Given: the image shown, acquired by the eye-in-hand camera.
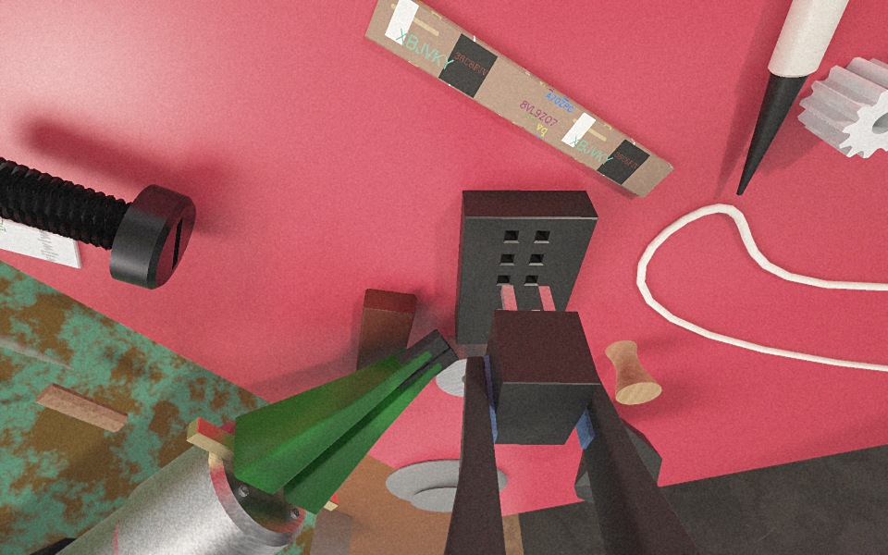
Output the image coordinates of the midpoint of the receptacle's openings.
(522, 259)
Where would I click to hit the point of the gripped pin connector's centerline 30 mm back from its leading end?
(532, 389)
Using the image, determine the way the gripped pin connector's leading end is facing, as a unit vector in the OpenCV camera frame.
[-0.01, -0.71, 0.71]
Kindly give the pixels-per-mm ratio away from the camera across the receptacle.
1.8
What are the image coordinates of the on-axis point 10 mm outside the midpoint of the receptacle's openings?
(526, 277)
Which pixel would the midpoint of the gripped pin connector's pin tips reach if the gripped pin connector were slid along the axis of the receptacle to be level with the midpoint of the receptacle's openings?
(507, 256)
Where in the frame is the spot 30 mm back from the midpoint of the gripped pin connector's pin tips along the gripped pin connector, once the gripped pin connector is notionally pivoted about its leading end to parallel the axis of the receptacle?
(533, 389)
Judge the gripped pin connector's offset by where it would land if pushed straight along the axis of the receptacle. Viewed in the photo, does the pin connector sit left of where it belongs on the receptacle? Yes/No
Yes
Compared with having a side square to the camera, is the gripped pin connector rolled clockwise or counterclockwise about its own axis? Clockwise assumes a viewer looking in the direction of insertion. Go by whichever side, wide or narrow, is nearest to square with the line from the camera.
clockwise
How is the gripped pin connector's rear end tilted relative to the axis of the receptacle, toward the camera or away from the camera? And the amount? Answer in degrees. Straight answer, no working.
0°
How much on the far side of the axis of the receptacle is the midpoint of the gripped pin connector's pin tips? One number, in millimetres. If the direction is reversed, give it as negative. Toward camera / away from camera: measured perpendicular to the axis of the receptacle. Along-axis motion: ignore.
-3.4
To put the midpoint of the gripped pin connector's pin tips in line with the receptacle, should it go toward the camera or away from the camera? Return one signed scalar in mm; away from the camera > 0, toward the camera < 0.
3.4
